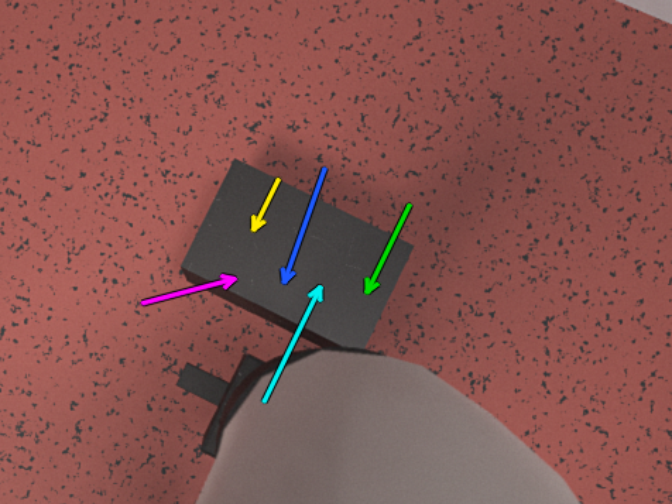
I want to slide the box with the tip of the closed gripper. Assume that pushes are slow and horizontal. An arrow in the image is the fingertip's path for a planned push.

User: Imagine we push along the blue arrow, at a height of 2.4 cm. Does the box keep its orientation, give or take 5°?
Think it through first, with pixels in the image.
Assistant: The push goes from (324, 169) to (284, 281).
In the image, it goes mostly down.
The center of mass is at (290, 264).
The push's line passes through the center of mass.
Pushing down, through the center of mass, slides it with almost no turn.
Answer: Yes
